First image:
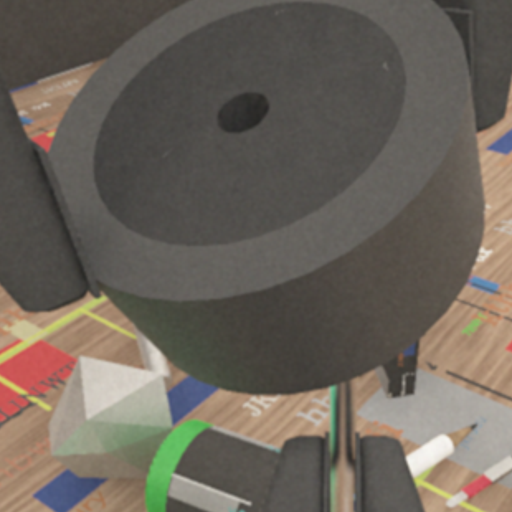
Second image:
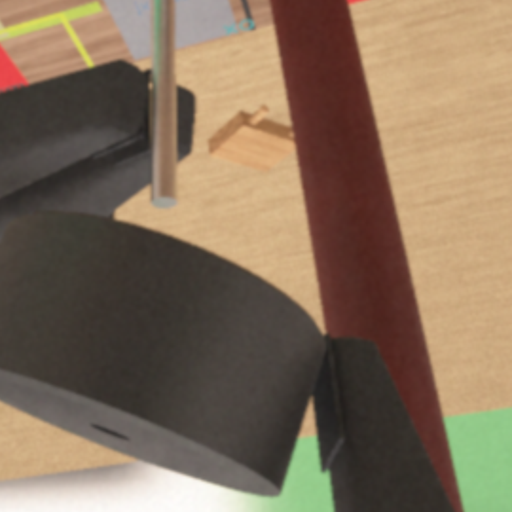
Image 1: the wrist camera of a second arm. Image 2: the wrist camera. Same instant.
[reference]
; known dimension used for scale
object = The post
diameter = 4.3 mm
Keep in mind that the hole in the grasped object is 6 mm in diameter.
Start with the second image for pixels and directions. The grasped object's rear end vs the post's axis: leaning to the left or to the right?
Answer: left
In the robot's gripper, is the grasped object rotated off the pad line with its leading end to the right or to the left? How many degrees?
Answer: right, 20.4°
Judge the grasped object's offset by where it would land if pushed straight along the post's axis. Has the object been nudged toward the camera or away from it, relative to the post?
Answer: Toward it
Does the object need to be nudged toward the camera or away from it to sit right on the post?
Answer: Away from it
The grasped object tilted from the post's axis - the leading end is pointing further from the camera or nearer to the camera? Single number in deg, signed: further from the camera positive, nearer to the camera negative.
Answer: -1.3
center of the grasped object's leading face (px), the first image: x=301, y=234
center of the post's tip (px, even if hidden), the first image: x=343, y=365
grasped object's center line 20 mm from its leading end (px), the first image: x=247, y=120
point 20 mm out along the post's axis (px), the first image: x=344, y=256
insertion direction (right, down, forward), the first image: [-0.01, 0.68, 0.73]
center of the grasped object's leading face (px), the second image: x=163, y=292
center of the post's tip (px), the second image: x=164, y=203
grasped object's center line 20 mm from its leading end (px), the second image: x=112, y=423
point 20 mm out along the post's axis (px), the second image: x=164, y=321
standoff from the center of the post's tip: 18.2 mm
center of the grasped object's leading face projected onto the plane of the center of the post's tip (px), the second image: x=162, y=178
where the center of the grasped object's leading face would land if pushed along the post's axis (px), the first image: x=306, y=333
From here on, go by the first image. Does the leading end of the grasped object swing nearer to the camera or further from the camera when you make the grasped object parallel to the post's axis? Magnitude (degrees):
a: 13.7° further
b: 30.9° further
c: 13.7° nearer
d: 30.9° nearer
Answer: c
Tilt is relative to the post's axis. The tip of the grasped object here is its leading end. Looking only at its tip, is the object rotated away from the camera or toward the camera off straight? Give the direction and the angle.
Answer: Away from the camera, 13.7°
